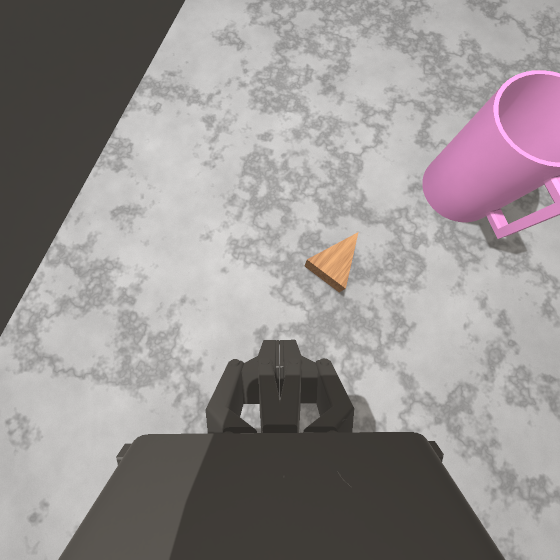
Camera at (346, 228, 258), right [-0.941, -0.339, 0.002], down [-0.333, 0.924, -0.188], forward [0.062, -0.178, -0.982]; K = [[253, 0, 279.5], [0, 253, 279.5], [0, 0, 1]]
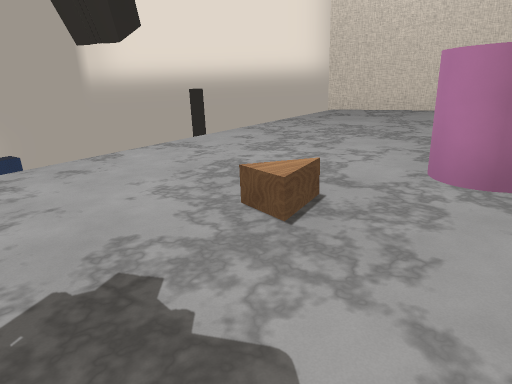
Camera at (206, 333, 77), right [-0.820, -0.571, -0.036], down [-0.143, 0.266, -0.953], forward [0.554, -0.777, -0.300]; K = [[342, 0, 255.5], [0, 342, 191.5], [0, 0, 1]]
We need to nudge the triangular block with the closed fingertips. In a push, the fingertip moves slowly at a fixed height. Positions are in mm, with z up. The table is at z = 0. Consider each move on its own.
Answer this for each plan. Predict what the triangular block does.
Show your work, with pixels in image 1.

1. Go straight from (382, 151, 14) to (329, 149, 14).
Center of mass: (334, 263)
Path: (271, 243) to (322, 259)
The line of the push goes through the center of mass.
The fingertip meets that side 44° from head-on, so it slides along it, and the force ends up right of the center of mass.
That turns it counterclockwise.
Answer: It slides, and turns counterclockwise by about 35° (seen from above).

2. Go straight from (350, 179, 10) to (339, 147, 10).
Center of mass: (334, 263)
Path: (291, 279) to (312, 255)
Looking along the push, its line passes 22 mm left of the center of mass.
Pushing on the left turns it clockwise.
Answer: It slides, and turns clockwise by about 35° (seen from above).
